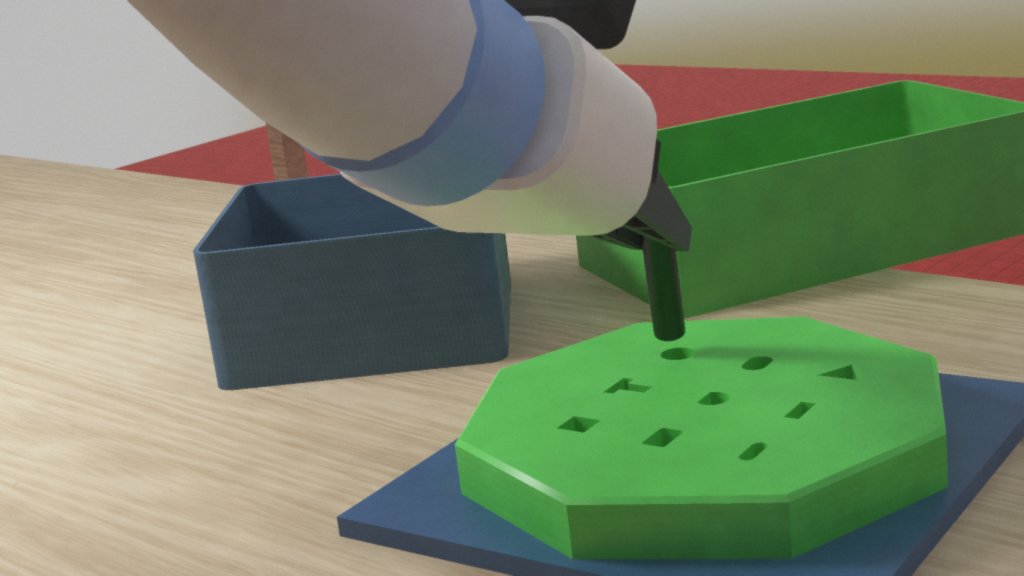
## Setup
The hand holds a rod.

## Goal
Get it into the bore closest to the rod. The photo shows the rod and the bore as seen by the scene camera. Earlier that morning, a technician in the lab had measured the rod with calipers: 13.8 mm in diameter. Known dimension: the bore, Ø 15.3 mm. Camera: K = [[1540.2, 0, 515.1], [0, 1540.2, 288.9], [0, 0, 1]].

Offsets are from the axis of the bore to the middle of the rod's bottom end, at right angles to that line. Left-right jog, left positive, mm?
-3 mm
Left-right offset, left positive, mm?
3 mm
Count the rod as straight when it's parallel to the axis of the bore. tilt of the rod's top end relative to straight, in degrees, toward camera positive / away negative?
+17°
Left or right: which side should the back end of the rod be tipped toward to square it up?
Right
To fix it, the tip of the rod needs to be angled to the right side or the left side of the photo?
It needs to be angled to the left side.
